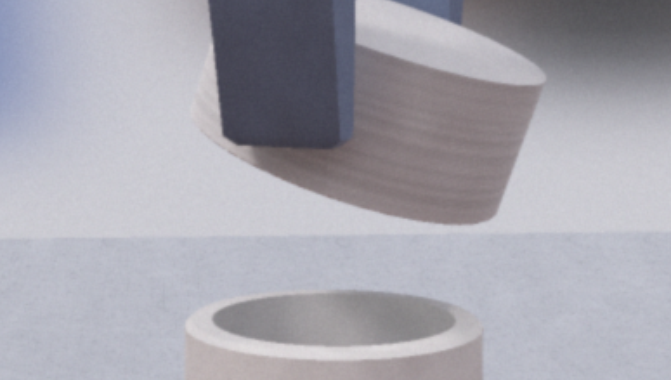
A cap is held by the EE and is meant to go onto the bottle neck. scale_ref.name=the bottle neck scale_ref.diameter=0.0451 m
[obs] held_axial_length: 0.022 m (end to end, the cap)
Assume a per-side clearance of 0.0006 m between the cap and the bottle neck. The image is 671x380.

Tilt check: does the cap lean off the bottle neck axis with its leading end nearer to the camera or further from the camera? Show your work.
If it were straight, the cap would be seen about 83° from end-on
It's seen about 76° from end-on
Its upper end leans 83 - 76 = 7° nearer to the camera, so its leading end points further from the camera
So: further
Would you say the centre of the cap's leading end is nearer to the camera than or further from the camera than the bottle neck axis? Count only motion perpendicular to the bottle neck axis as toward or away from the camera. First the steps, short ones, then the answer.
Leading end at (344, 158), bottle neck at (333, 318)
Gap along the axis ≈ 23.5 mm
Pushed straight on, it lands at (343, 307)
Its miss has a component of 10.7 px further from the camera
Scale that way ≈ 1.39 px/mm
Offset = 10.7 / 1.39 = 7.7 mm
So: further
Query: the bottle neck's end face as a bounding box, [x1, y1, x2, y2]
[191, 289, 476, 351]
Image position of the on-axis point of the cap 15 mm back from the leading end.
(374, 67)
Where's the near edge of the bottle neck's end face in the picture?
(332, 352)
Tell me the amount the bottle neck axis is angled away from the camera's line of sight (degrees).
78
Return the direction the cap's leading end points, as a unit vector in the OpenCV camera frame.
[-0.30, 0.92, 0.25]
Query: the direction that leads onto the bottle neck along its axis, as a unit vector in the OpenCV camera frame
[0.00, 0.99, 0.12]
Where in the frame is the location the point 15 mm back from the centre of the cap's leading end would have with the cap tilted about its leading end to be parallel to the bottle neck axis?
(344, 61)
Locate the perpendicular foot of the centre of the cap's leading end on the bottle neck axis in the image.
(334, 164)
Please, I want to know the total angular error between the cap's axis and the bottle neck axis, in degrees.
19
